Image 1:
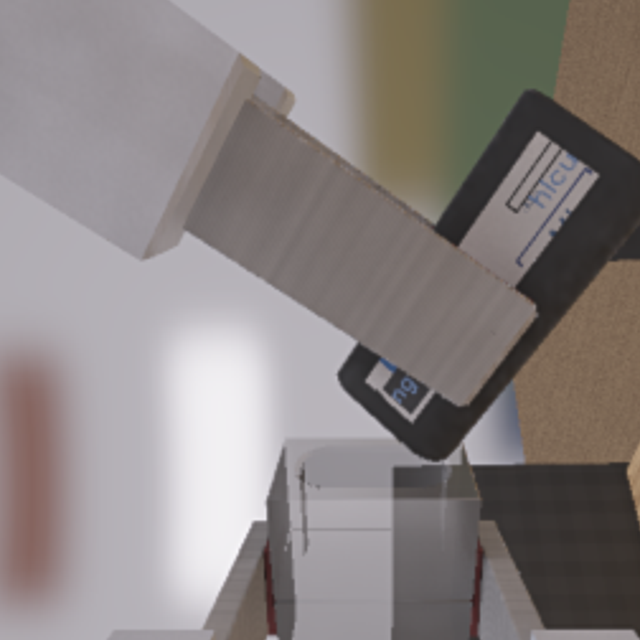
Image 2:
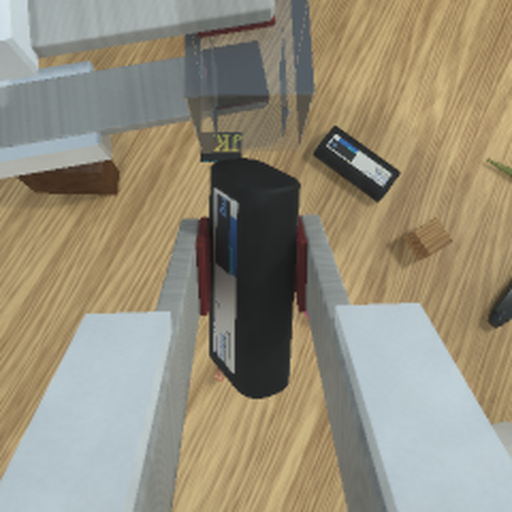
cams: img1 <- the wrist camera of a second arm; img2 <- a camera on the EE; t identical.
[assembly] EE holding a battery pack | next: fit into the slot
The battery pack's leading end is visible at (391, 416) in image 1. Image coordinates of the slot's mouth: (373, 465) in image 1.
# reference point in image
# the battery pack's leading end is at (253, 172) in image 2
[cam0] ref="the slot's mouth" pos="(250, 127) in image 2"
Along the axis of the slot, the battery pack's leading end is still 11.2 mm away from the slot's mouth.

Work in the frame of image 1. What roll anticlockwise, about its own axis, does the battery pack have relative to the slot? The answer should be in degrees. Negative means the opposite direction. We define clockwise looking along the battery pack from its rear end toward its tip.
-31.0
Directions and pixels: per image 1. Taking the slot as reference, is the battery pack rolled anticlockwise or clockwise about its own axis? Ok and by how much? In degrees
31.0 deg clockwise
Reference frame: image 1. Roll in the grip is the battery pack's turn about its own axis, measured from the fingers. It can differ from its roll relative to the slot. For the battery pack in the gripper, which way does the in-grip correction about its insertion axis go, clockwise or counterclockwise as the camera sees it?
counterclockwise
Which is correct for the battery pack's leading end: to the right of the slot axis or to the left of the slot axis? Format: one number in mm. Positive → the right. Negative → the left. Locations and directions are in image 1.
3.9
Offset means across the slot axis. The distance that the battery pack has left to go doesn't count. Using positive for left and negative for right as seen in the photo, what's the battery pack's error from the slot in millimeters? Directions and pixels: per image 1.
-3.9 mm
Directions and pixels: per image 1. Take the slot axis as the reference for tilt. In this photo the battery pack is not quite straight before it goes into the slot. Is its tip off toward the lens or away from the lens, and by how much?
Away from the lens, 3.1°
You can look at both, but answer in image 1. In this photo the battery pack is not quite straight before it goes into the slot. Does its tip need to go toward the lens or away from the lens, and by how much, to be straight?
Toward the lens, 3.1°
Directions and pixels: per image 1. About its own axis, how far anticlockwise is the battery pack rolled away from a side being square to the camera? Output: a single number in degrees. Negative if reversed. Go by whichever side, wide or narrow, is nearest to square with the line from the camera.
-16.1
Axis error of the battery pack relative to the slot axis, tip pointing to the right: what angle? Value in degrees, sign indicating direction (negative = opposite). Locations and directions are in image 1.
-33.2
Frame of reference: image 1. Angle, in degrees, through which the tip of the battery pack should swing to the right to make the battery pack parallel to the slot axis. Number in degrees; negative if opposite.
33.2
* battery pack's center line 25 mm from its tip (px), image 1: (463, 319)
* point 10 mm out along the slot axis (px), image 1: (373, 422)
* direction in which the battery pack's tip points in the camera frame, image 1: [-0.55, 0.72, 0.42]
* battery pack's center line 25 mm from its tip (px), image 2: (250, 256)
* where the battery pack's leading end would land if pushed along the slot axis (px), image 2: (251, 132)
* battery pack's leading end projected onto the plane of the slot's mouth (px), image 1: (391, 464)
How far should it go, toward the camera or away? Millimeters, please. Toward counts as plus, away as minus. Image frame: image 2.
+3.9 mm
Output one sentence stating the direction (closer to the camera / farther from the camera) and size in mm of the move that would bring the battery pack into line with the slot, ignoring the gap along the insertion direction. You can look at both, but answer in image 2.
Move it 3.9 mm closer to the camera.
